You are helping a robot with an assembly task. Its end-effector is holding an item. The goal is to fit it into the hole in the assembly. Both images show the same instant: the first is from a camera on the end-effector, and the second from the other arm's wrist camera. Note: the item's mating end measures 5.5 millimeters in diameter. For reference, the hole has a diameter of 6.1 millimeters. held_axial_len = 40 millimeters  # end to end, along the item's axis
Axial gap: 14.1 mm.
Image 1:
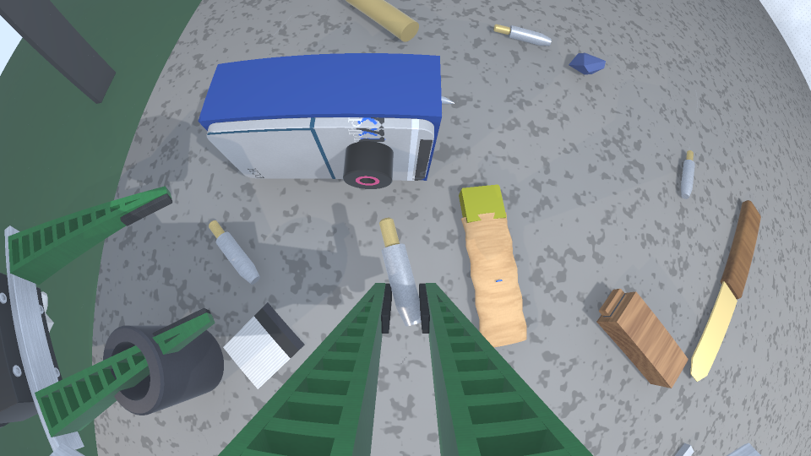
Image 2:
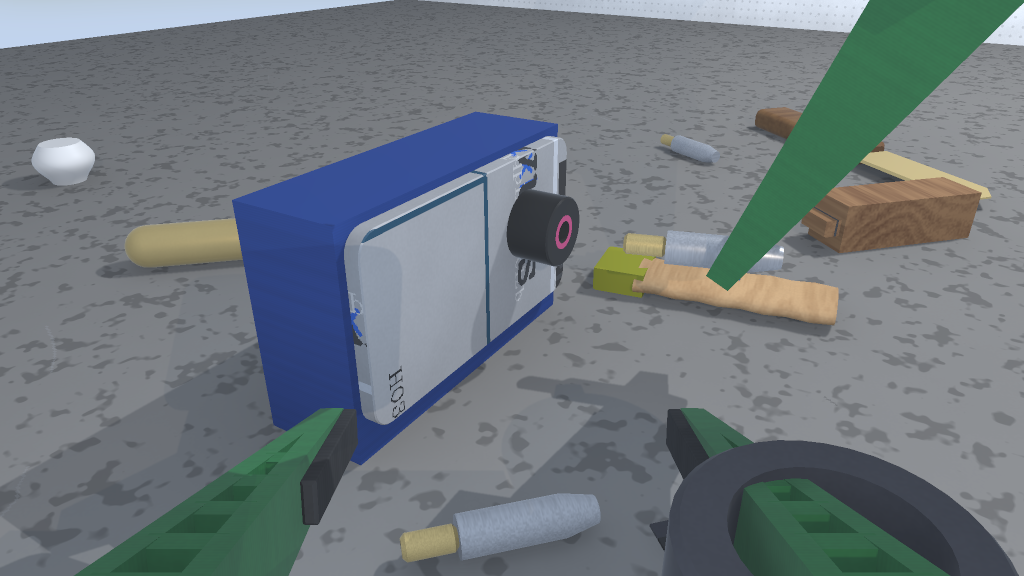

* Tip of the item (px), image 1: (385, 219)
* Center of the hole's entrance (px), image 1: (367, 180)
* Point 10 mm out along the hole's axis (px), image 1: (365, 206)
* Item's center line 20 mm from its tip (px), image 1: (399, 271)
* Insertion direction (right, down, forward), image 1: [0.03, -0.97, 0.24]
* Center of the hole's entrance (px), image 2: (563, 232)
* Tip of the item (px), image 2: (624, 243)
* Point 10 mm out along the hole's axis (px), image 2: (598, 239)
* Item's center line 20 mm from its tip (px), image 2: (701, 250)
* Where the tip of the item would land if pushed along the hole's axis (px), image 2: (576, 232)
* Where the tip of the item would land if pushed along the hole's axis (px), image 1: (387, 184)

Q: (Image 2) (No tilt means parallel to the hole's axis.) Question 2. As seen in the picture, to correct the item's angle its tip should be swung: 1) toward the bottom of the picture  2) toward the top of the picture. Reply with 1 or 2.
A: 2

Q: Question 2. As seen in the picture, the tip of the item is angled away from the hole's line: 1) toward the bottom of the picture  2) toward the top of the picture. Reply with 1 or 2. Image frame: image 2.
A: 1

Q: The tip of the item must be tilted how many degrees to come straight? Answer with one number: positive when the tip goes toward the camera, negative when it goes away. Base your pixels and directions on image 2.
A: -15°

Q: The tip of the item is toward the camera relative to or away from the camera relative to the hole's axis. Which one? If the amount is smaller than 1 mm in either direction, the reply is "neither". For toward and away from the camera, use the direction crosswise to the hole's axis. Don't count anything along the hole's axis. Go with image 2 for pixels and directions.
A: Away

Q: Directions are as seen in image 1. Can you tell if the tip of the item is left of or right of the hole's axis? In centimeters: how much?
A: 0.76 cm right

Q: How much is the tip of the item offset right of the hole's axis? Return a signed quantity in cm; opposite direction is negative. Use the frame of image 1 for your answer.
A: 0.76
